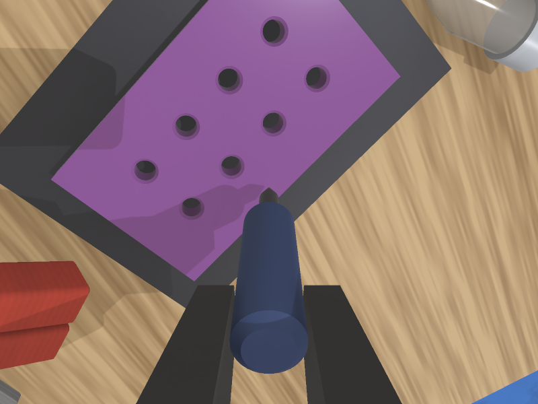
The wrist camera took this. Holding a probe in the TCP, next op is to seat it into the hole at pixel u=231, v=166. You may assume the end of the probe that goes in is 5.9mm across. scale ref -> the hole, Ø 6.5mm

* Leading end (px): (268, 188)
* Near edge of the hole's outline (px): (227, 157)
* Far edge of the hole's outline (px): (235, 175)
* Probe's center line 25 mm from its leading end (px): (268, 222)
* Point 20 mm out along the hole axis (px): (239, 189)
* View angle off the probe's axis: 21°
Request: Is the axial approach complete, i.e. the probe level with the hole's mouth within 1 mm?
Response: No
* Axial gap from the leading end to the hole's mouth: 4.2 mm
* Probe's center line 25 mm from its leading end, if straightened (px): (285, 222)
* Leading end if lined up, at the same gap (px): (233, 171)
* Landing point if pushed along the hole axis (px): (266, 184)
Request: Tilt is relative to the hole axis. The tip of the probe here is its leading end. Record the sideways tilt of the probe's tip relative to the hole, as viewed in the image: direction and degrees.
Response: Right, 9°
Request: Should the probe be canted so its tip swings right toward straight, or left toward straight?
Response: Left
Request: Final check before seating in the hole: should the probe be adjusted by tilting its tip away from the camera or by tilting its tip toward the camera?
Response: It should be adjusted by tilting its tip 4° toward the camera.
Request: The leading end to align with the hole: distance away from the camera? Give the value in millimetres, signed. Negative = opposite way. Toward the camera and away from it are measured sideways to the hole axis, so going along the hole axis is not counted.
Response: -10.0
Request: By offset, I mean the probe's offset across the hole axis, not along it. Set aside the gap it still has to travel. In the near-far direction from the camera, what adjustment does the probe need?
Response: Move it nearer the camera.
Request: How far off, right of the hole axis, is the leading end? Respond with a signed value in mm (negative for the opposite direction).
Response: 8.3
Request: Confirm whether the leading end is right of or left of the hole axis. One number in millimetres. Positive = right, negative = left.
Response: 8.3
